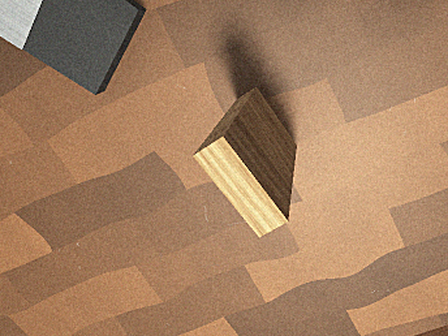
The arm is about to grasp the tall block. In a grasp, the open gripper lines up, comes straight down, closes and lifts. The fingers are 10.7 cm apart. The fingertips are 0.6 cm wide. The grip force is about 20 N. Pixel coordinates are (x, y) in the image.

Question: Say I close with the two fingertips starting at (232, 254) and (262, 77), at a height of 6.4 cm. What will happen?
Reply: It's held firmly, and lifts cleanly.
